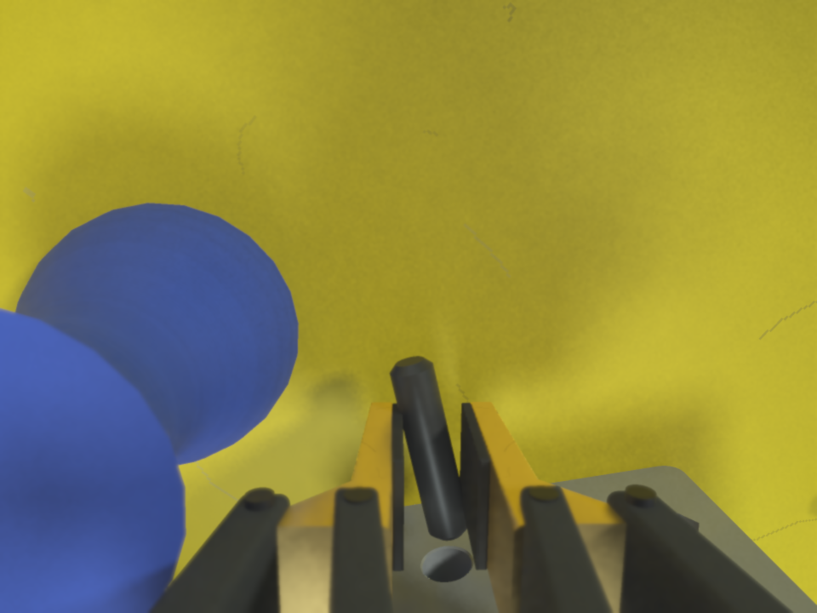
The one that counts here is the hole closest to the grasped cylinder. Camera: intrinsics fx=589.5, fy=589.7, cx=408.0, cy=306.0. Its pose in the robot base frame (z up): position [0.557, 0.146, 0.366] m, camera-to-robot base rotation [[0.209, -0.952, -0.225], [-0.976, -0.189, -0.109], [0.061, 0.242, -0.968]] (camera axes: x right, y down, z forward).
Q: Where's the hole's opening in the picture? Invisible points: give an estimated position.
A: (446, 563)
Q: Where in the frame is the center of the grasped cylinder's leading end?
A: (450, 532)
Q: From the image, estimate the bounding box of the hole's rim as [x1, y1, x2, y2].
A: [422, 547, 471, 580]
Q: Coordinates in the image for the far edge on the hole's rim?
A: (444, 547)
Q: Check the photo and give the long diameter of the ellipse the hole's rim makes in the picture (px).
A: 49 px
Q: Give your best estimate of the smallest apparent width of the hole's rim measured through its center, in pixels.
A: 33 px
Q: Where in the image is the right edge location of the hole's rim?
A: (471, 560)
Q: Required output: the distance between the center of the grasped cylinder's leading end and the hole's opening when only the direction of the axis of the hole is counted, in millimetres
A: 7.0 mm
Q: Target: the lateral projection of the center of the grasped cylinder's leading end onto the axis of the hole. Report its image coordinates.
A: (443, 537)
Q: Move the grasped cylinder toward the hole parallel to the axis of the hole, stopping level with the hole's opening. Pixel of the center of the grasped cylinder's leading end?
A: (453, 557)
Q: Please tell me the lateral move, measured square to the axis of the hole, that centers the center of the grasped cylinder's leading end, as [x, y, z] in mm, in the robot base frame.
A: [-0.6, 1.8, 1.6]
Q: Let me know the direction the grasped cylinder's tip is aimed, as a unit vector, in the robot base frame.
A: [-0.91, -0.42, 0.06]
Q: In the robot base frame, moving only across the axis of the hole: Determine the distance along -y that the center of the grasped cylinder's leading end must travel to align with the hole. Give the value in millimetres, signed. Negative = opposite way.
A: -1.8
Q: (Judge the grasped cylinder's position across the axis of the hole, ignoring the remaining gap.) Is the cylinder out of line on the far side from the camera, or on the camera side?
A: On the far side from the camera, 1.7 mm.
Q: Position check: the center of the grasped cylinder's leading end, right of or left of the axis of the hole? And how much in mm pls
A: right, 1.8 mm
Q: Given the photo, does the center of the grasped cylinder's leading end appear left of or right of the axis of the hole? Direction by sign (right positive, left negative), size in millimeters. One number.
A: 1.8
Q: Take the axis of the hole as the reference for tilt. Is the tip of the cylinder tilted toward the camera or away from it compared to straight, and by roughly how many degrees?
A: Toward the camera, 3°
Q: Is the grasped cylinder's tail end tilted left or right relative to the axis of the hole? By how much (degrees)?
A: left, 5 degrees
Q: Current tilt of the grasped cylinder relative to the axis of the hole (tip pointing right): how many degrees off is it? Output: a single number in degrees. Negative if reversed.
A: 5
